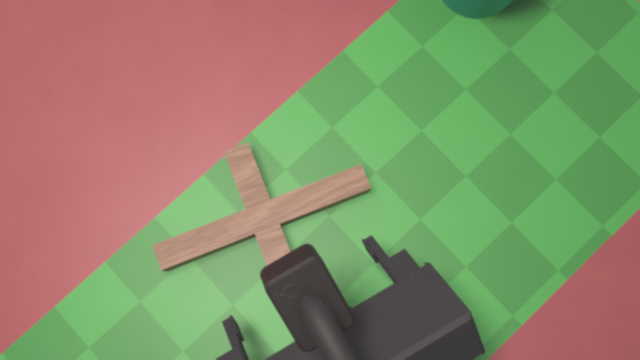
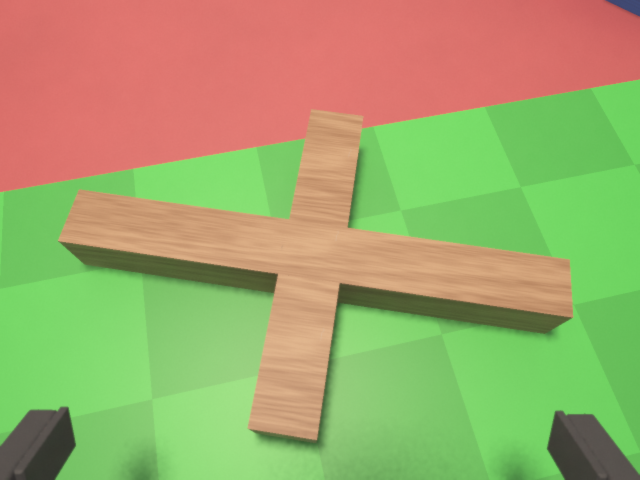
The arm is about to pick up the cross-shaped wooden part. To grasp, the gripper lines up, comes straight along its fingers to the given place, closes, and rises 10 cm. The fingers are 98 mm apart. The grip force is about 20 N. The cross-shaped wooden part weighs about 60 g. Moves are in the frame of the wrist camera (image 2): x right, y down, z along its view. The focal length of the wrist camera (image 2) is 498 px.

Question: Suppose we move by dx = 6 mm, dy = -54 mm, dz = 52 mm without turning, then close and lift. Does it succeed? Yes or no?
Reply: No
